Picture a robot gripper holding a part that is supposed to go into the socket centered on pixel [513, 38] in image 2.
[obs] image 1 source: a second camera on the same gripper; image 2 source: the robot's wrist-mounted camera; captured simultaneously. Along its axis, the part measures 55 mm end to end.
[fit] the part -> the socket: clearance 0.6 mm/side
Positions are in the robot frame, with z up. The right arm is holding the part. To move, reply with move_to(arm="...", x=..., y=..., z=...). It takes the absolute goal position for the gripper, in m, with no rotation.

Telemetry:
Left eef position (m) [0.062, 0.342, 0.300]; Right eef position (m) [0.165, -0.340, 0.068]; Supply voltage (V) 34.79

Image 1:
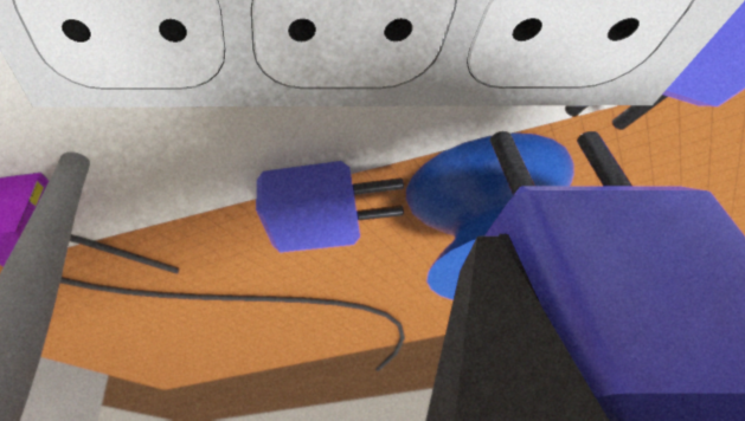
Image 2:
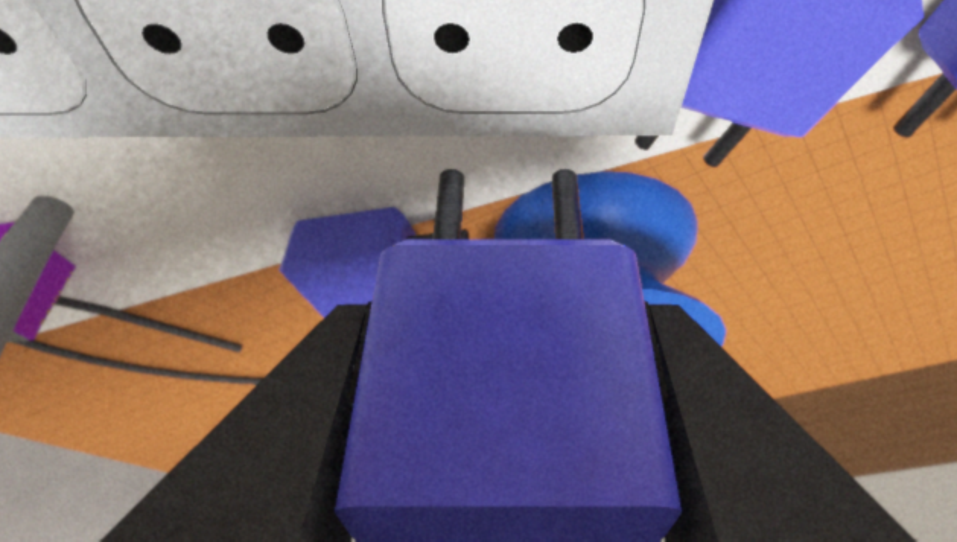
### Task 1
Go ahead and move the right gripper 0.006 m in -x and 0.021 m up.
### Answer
move_to(arm="right", x=0.159, y=-0.340, z=0.089)
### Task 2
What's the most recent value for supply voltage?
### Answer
34.79 V
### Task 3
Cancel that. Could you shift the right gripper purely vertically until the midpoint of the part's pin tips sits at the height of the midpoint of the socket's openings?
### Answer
move_to(arm="right", x=0.165, y=-0.340, z=0.058)
